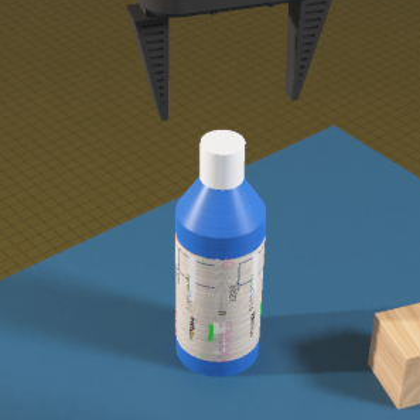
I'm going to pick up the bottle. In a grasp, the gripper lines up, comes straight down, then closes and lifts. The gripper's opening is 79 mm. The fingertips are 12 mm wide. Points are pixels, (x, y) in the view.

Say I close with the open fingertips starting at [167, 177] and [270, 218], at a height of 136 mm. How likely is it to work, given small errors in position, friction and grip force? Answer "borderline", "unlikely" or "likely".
likely
